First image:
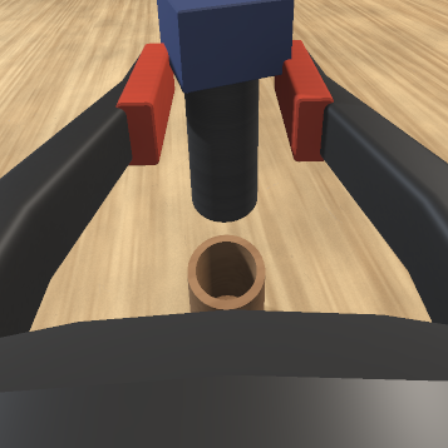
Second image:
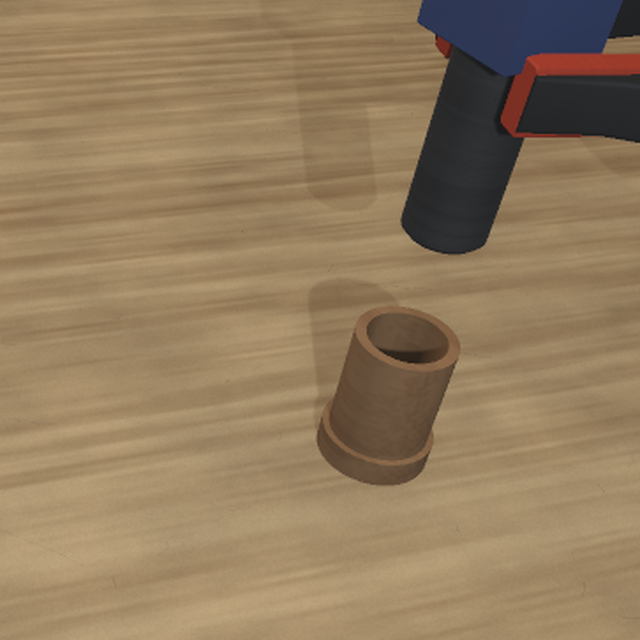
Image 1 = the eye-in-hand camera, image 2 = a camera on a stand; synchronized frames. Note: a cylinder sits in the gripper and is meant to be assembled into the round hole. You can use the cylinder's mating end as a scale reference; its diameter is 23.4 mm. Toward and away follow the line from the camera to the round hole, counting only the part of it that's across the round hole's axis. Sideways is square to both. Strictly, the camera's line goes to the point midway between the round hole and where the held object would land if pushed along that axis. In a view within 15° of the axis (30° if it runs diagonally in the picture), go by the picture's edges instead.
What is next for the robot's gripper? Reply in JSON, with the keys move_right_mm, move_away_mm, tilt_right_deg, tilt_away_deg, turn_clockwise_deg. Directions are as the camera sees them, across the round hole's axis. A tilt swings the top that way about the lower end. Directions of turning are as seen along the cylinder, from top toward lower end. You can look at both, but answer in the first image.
{"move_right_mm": -0.2, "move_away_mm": 0.0, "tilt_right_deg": 0, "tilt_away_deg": 0, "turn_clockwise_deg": 0}
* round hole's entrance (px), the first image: (226, 268)
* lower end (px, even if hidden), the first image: (224, 199)
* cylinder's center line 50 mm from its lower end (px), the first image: (221, 75)
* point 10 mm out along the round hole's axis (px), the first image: (225, 250)
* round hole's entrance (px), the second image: (407, 337)
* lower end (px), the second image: (441, 234)
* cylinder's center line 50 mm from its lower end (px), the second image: (499, 61)
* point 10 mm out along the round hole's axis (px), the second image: (416, 310)
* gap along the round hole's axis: 35.6 mm
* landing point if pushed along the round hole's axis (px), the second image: (407, 337)
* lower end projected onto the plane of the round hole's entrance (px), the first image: (226, 268)
